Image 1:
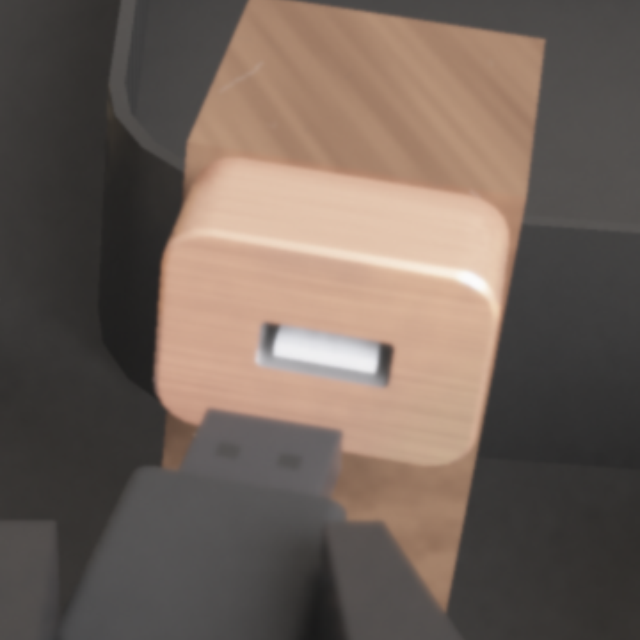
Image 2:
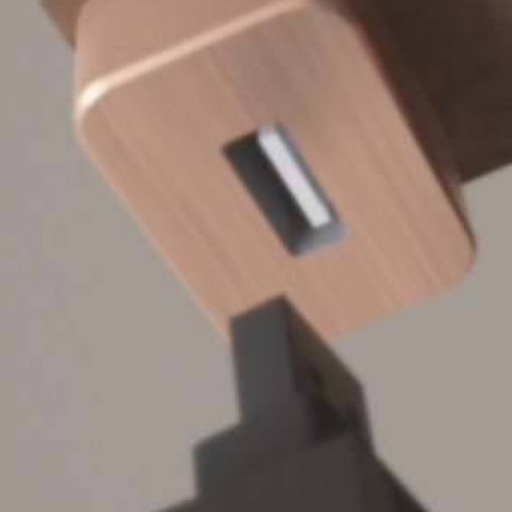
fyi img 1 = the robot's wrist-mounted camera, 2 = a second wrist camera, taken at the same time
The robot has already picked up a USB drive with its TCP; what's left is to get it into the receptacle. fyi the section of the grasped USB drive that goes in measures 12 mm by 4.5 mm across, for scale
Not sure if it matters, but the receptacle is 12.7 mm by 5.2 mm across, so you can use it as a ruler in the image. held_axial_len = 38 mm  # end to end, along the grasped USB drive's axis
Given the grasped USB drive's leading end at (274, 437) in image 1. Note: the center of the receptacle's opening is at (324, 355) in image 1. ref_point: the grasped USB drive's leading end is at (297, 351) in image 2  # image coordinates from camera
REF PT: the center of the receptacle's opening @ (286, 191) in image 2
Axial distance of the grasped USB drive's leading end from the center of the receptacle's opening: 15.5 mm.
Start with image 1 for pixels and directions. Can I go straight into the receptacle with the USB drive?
No. Swing the USB drive's tail end 4.1° to the right, pivoting on its leading end. Roll it 4.0° clockwise, as seen from its tail end. Shift the USB drive 2 mm to the right and 1 mm further from the camera. Then guide it straight in.
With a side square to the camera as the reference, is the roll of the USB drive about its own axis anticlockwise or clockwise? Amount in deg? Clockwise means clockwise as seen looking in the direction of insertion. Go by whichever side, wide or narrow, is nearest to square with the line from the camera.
16.1° anticlockwise
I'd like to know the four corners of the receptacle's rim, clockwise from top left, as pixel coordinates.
(260, 320), (395, 344), (388, 389), (255, 365)
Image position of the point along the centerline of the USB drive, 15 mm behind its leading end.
(229, 547)
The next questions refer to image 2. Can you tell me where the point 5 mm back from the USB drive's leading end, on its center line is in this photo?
(305, 403)
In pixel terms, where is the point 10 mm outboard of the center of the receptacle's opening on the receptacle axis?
(296, 273)
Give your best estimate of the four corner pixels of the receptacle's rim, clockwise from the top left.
(217, 146), (279, 119), (350, 234), (292, 259)
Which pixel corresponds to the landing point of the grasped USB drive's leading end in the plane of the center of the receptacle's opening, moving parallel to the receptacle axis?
(281, 219)
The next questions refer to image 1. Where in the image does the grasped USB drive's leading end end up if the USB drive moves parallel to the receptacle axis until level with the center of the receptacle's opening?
(302, 337)
